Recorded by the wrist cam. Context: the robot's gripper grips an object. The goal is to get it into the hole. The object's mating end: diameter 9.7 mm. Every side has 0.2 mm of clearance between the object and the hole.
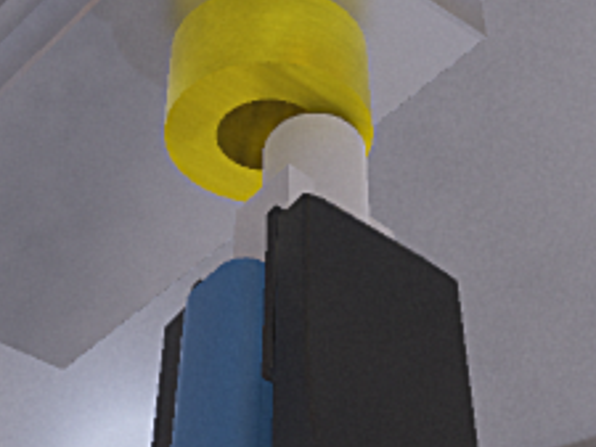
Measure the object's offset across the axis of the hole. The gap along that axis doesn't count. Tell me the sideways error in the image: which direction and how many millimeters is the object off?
Right, 4.4 mm
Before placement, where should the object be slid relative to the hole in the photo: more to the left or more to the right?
It should be slid more to the left.
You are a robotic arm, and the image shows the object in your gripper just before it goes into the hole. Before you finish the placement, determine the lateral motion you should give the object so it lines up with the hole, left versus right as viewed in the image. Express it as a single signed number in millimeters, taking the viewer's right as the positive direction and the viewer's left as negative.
-4.4 mm
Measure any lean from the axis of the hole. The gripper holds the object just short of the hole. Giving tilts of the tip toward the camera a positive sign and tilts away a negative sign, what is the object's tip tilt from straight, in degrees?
-8°
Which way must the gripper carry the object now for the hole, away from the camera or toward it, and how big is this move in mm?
Toward the camera, 1.0 mm.
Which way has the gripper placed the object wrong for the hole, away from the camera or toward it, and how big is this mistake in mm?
Away from the camera, 1.0 mm.
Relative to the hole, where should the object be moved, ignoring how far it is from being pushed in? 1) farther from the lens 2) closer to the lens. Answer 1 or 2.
2
